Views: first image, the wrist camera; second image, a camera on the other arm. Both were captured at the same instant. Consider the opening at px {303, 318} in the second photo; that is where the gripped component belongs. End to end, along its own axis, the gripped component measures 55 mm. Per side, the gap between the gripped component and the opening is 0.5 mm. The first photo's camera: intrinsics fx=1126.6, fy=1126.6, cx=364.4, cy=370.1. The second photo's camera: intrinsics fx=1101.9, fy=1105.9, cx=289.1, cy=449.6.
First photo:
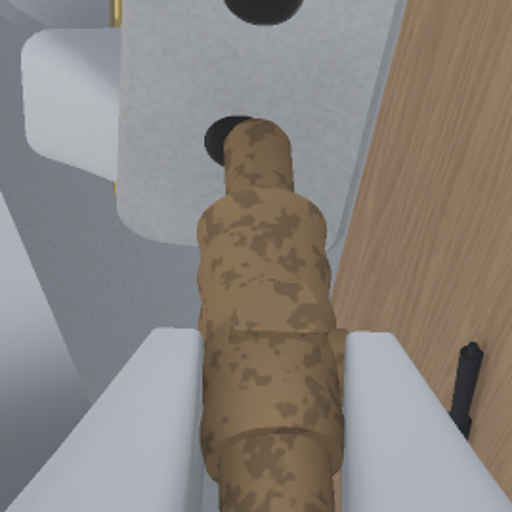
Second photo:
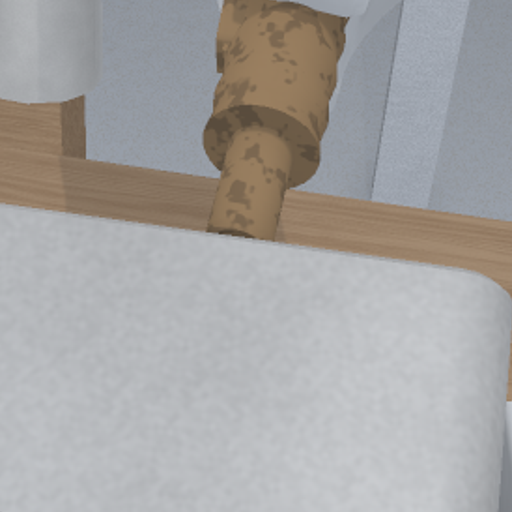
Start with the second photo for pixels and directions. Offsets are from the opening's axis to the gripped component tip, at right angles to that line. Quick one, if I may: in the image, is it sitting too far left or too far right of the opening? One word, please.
left
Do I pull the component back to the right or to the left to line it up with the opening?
right
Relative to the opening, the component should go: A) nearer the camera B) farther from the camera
A
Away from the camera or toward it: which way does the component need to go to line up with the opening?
toward
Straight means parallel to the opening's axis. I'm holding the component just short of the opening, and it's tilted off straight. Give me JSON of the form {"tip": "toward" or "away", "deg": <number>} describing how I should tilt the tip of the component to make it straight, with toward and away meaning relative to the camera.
{"tip": "away", "deg": 4}
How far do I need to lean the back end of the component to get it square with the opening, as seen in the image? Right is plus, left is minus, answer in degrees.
-2°
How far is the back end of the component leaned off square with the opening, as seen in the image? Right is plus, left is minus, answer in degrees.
2°
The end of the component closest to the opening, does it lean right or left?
It leans left.
